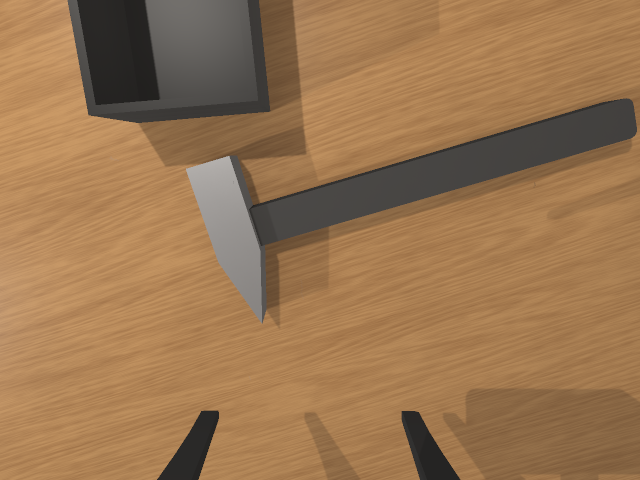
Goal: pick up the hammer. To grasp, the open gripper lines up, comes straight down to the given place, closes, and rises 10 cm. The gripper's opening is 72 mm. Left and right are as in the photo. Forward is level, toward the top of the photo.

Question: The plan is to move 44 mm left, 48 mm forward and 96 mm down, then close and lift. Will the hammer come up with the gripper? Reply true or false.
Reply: true
